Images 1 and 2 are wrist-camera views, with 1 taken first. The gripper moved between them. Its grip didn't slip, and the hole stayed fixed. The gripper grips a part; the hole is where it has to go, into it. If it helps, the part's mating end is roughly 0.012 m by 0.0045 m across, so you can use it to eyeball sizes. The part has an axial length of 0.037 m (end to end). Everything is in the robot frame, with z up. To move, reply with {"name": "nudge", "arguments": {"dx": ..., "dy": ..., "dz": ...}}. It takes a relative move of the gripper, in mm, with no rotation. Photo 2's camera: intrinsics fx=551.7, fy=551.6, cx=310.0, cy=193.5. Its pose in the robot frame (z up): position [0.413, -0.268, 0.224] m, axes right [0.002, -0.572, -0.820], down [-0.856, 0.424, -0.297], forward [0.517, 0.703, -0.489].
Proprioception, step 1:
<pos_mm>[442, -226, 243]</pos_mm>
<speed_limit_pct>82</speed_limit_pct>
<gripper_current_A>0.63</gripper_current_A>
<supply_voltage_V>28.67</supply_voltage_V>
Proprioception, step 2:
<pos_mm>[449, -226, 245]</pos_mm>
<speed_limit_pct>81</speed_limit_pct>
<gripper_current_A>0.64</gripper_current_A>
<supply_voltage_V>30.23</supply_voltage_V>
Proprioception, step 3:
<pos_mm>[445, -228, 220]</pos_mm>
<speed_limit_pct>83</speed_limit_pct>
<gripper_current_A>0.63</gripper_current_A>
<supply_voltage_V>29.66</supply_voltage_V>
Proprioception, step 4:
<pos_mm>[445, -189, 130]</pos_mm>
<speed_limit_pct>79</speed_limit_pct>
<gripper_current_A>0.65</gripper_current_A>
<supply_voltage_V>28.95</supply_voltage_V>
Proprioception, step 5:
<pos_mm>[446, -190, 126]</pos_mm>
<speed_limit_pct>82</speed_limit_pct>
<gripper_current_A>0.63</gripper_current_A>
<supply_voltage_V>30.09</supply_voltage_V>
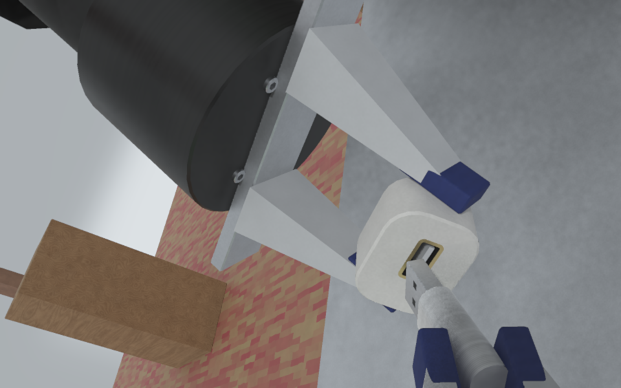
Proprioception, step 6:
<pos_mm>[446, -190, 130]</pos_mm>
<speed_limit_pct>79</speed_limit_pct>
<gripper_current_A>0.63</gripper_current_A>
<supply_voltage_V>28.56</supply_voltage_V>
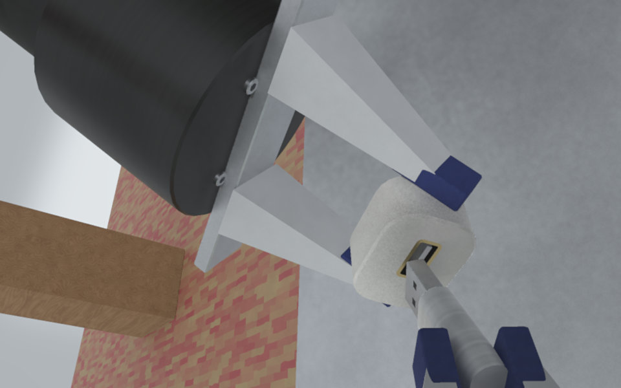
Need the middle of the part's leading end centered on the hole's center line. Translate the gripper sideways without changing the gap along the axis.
{"name": "nudge", "arguments": {"dx": 1, "dy": -3, "dz": 0}}
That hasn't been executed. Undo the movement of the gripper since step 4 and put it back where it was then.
{"name": "nudge", "arguments": {"dx": -1, "dy": 1, "dz": 0}}
